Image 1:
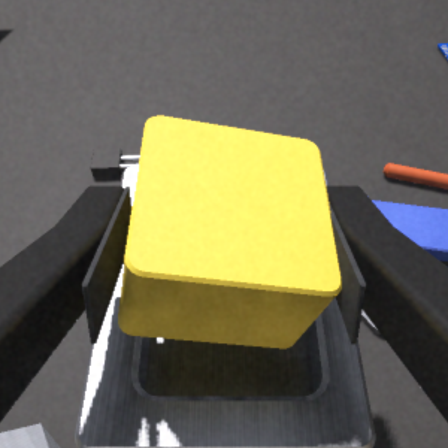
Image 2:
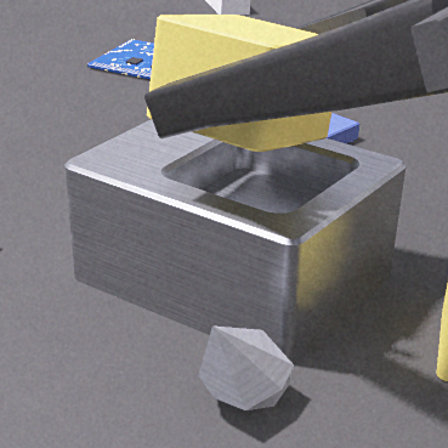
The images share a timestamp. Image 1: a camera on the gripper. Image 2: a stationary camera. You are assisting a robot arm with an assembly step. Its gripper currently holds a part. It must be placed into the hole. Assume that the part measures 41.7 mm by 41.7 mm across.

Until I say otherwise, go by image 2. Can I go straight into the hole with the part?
Not yet. Tilt the part's top 7.2 deg left and 10.3 deg toward the camera, pivoting on its bottom. Shift the part 7 mm right. Then guide it straight in.
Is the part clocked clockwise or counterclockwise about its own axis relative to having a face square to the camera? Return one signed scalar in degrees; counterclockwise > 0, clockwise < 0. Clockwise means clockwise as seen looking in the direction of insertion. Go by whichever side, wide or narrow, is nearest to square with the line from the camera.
-31.7
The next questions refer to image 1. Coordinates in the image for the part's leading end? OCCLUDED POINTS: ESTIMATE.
(210,262)
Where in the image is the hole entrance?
(229,306)
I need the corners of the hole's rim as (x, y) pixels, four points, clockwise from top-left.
(152,235), (305,235), (326,394), (134,394)
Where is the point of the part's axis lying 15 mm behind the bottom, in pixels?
(223,229)
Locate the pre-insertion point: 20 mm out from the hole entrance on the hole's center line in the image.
(230,267)
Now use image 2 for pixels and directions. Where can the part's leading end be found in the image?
(238,128)
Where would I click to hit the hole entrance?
(261,167)
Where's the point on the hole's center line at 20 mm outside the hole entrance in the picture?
(264,103)
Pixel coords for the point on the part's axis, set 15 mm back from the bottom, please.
(246,76)
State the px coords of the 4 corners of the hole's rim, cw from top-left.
(158,172), (242,126), (361,161), (283,214)
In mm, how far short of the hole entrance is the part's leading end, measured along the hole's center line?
13 mm
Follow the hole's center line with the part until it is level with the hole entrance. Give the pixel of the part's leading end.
(237,167)
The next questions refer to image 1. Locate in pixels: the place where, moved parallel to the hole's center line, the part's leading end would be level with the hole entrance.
(211,287)
